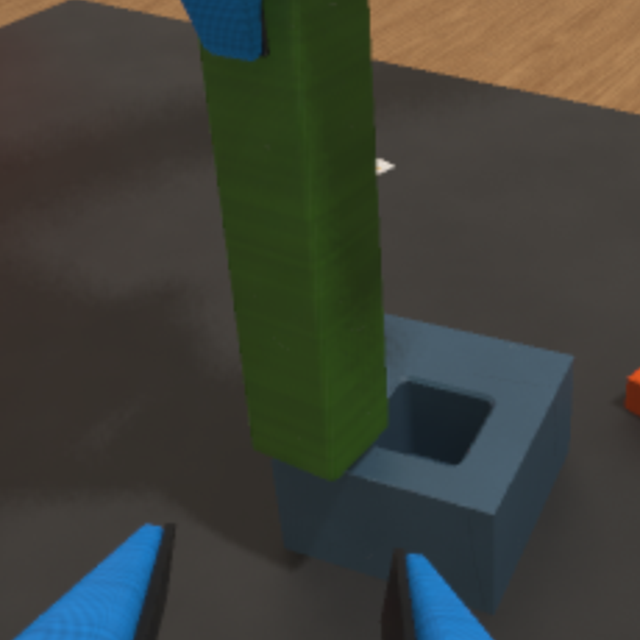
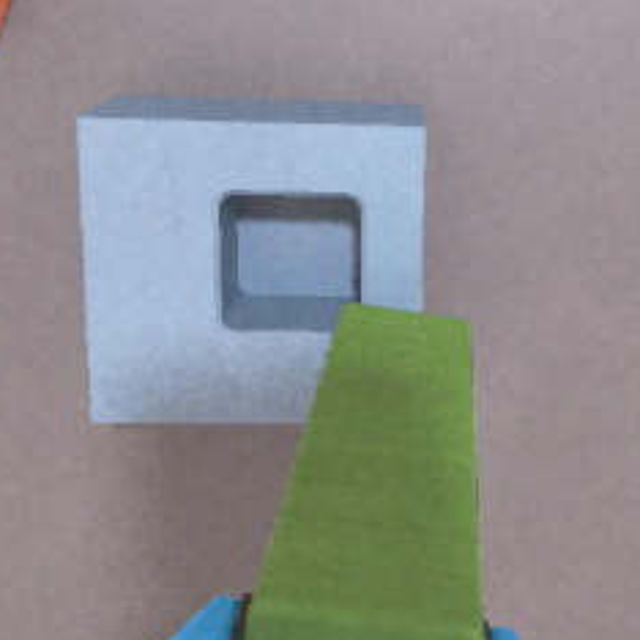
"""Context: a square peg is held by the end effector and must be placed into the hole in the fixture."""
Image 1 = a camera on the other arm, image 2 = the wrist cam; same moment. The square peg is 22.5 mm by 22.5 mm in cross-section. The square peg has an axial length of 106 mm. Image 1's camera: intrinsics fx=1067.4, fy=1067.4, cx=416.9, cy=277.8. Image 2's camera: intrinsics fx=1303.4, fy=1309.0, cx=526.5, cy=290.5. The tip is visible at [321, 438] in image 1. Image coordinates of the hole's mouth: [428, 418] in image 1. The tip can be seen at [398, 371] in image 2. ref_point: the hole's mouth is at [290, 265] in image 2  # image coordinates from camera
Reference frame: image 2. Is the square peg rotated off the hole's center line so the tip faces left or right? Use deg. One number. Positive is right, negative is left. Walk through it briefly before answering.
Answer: Tip at [398, 371]
50 mm back along its center line: [383, 487]
If it were straight, that would be at [397, 487]
The difference has a component of 13.4 px left
At about 7.32 px/mm, that's 13.4 / 7.32 = 1.8 mm
Its back end leans asin(1.8 / 50) = 2° that way, so its tip points right
Answer: +2
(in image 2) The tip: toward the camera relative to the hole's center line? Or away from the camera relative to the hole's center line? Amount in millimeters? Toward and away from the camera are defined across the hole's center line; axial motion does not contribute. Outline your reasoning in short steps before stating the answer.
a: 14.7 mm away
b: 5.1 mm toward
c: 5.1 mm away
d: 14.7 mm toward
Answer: Image 2: tip at [398, 371], hole at [290, 265]
Image 1: tip at [321, 438], hole at [428, 418]
Let g be the gap along the axis, d the offset away from image 2's camera, and s the offset to the right in image 2
s ≈ 21.1 mm
In image 2 it looks 11.2 mm out along the axis: 0.25 g + 0.95 d - 0.18 s = 11.2
In image 1 it looks -3.4 mm out along the axis: 0.76 g + 0.35 d - 0.55 s = -3.4
Solving: g = 4.0 mm, d = 14.7 mm
Answer: a
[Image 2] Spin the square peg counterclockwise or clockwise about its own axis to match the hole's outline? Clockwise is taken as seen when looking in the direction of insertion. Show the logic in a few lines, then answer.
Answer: Across its tip, its midline runs from [339, 362] to [457, 379]
Matched to the hole, that would run from [338, 369] to [457, 372]
So it's rolled about 8° clockwise
Answer: Counterclockwise
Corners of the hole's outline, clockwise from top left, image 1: [401, 376], [495, 399], [457, 465], [358, 438]
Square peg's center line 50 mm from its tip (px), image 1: [304, 241]
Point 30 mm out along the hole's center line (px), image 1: [423, 311]
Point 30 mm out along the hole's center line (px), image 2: [273, 314]
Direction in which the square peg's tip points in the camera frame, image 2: [-0.05, -0.26, 0.96]
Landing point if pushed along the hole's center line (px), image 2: [398, 363]
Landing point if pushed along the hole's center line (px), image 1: [323, 451]
